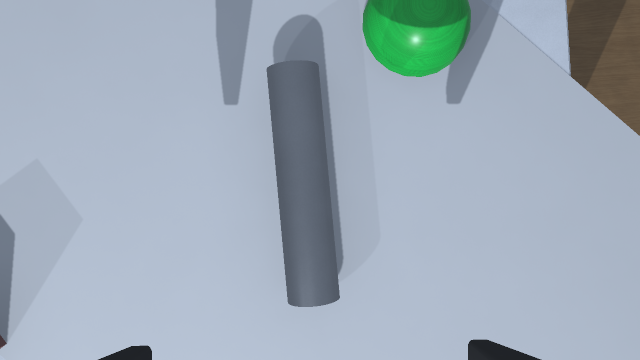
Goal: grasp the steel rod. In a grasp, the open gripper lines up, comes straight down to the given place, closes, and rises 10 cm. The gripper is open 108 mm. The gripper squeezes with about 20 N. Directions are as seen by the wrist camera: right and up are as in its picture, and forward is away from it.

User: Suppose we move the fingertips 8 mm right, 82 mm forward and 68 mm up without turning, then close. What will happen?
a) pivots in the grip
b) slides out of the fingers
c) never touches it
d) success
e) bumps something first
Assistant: d
